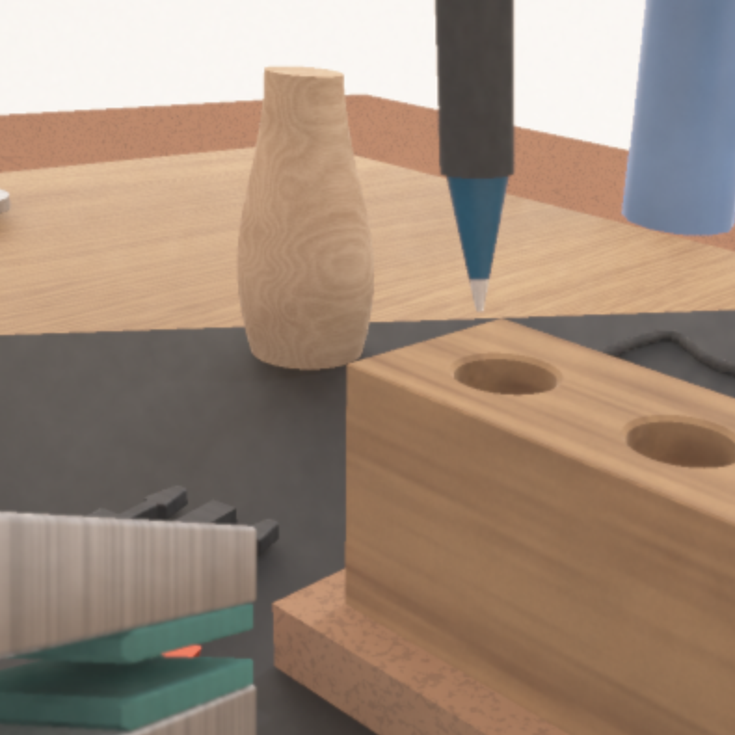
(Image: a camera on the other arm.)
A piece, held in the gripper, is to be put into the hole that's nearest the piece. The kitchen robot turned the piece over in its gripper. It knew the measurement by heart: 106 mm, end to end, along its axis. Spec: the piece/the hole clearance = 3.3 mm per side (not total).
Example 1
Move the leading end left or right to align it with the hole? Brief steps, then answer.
Leading end at x=479, y=310, hole at x=506, y=373
Gap along the axis ≈ 12.9 mm
Pushed straight in, it lands at x=474, y=384
Its miss has a component of 30.8 px left
Scale that way ≈ 5.83 px/mm
Offset = 30.8 / 5.83 = 5.3 mm
Answer: Right

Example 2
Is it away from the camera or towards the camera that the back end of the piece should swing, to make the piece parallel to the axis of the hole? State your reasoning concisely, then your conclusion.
If it were straight, the piece would be seen about 72° from end-on
It's seen about 75° from end-on
Its back end leans 75 - 72 = 3° away from the camera, so its leading end points towards the camera
Answer: Towards

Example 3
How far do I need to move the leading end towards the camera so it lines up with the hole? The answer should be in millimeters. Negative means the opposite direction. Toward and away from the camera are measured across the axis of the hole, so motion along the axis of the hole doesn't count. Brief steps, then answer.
Leading end at x=479, y=310, hole at x=506, y=373
Gap along the axis ≈ 12.9 mm
Pushed straight in, it lands at x=474, y=384
Its miss has a component of 13.6 px towards the camera
Scale that way ≈ 2.12 px/mm
Offset = 13.6 / 2.12 = 6.4 mm
Answer: -6.4

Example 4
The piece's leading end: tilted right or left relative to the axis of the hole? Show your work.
Leading end at x=479, y=310
30 mm back along its center line: x=476, y=117
If it were straight, that would be at x=492, y=119
The difference has a component of 16.0 px left
At about 6.63 px/mm, that's 16.0 / 6.63 = 2.4 mm
Its back end leans asin(2.4 / 30) = 5° that way, so its leading end points right
Answer: Right
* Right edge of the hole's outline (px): x=558, y=377
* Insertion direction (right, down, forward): [-0.09, 0.89, 0.45]
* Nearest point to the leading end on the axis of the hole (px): x=512, y=301
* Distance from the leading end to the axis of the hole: 8.3 mm
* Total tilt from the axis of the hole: 5 deg
